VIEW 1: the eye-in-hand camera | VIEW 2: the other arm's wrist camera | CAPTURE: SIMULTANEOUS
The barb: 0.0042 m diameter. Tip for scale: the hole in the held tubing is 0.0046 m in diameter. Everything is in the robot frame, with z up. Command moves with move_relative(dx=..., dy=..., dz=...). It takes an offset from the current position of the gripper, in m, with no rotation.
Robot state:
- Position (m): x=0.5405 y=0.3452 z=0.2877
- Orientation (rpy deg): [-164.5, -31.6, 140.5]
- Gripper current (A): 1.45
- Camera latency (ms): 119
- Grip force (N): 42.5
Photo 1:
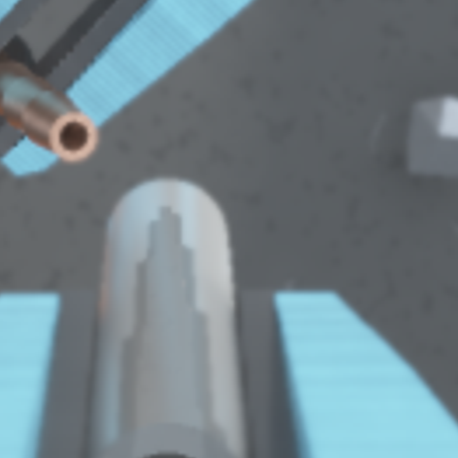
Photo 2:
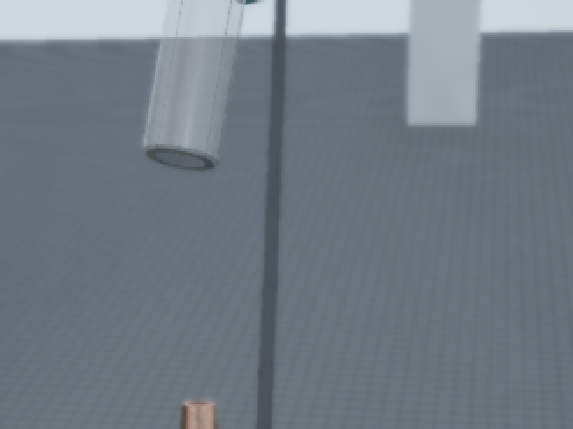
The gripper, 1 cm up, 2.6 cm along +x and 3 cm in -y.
move_relative(dx=0.0260, dy=-0.0300, dz=0.0100)
